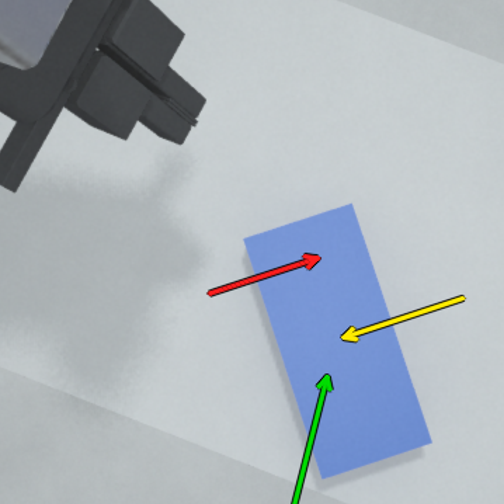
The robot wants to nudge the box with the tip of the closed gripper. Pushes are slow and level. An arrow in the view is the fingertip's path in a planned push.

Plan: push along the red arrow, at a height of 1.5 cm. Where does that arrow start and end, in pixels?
From [210, 293] to [317, 258]

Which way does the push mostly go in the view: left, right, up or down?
right

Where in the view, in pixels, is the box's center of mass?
[335, 340]

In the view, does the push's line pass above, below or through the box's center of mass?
Above it

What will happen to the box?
It slides, and turns clockwise by about 30° (seen from above).
